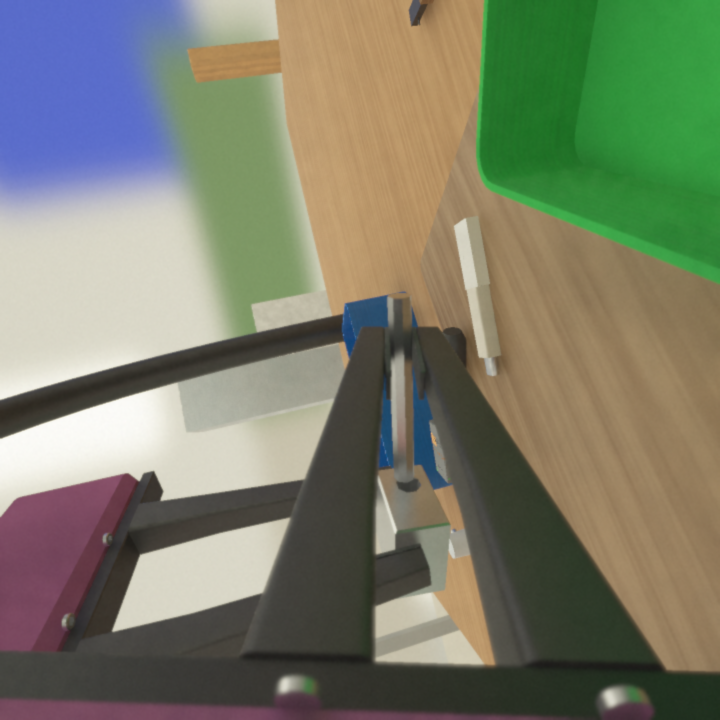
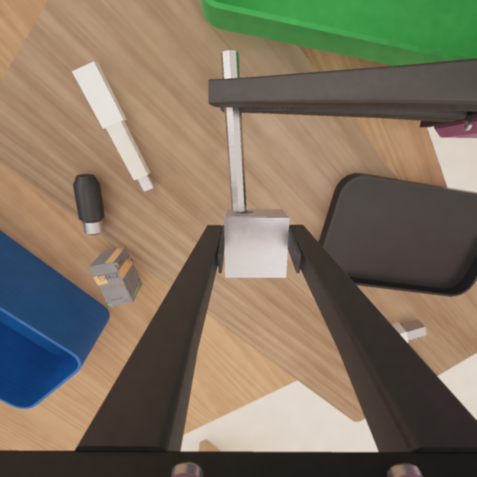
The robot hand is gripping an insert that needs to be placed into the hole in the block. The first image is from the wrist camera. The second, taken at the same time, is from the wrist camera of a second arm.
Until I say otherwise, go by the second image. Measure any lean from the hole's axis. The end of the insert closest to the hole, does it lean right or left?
It leans right.
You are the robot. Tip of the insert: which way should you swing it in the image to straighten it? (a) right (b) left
b
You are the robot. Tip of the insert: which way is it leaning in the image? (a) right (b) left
a
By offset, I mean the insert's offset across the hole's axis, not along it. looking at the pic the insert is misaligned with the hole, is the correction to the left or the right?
to the right
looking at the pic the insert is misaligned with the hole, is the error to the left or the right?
to the left
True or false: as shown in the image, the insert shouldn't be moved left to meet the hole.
True
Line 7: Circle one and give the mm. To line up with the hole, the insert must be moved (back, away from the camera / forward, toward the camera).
Back, away from the camera, 0.9 mm
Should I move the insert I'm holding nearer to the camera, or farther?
I should move it farther.
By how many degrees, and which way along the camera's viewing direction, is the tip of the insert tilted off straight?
2° away from the camera
